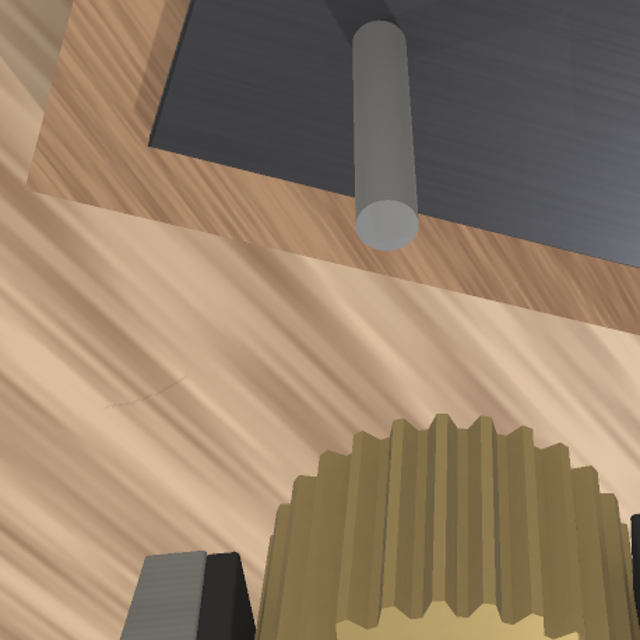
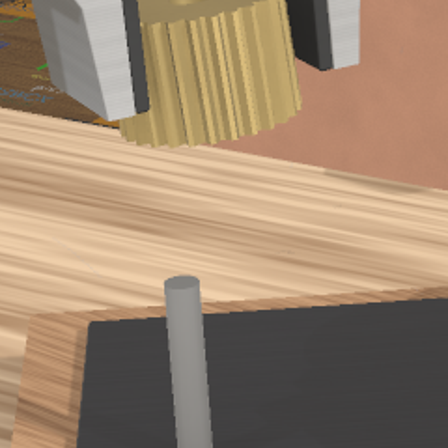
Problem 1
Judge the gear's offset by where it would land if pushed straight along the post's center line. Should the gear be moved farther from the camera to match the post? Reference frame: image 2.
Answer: Yes
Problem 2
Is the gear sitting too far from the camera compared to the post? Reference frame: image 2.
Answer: No
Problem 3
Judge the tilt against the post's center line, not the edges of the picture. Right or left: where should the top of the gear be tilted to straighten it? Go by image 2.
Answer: right
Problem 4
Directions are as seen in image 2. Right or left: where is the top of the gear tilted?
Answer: left
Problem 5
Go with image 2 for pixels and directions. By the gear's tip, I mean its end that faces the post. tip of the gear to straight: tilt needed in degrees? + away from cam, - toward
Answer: +4°
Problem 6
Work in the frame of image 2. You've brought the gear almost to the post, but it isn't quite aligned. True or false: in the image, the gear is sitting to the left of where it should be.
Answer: False
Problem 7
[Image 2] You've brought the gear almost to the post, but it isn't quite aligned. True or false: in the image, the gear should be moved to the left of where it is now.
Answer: True
